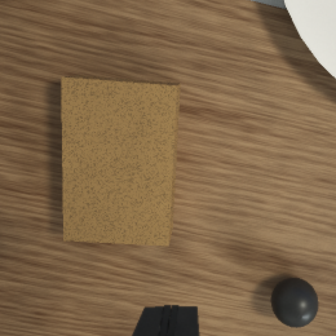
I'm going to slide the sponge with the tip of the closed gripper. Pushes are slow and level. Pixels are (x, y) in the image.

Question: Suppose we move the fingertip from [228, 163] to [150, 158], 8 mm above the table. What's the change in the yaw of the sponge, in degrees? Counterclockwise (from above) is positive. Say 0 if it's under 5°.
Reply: 0
